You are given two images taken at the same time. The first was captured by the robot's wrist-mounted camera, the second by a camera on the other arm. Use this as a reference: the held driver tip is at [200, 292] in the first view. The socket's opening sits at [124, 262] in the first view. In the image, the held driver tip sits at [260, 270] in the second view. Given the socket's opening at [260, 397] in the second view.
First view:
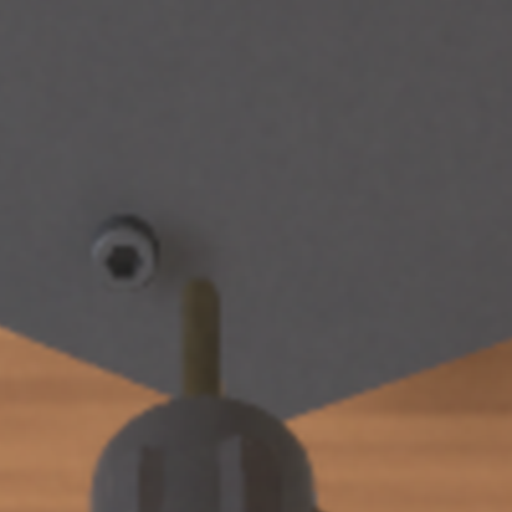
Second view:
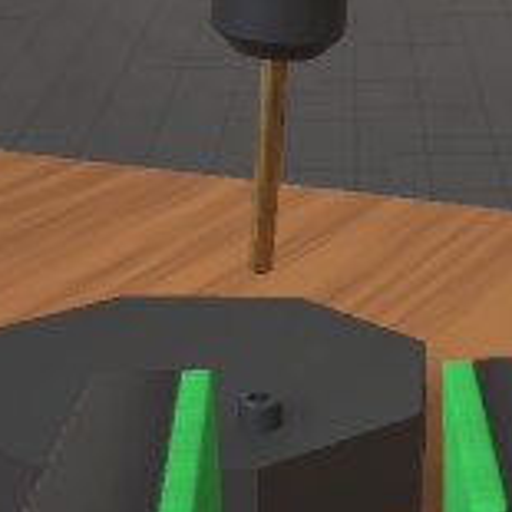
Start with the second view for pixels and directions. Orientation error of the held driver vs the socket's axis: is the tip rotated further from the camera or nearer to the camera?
Further

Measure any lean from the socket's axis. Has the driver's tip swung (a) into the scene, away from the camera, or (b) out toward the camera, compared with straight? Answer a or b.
a

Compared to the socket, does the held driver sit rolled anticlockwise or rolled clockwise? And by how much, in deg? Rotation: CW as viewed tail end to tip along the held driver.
Hard to tell from this view: probably between 26° clockwise and 8° anticlockwise. I'd look again from closer, or from another side.

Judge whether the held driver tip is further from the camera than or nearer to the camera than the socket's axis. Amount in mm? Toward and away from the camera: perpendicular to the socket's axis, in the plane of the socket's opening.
7 mm further

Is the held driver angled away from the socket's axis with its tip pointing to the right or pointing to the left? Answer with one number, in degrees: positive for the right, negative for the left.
-5

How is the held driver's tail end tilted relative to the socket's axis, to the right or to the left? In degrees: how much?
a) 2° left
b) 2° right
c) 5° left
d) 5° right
d

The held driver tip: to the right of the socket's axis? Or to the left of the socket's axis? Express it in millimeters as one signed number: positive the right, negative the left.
0
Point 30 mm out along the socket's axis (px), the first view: [123, 387]
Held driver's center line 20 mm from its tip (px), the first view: [201, 406]
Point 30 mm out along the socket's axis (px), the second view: [254, 187]
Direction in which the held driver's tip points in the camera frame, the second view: [-0.09, 0.87, 0.48]
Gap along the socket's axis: 16 mm
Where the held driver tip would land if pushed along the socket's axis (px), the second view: [262, 378]
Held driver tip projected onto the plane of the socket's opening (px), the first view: [196, 229]
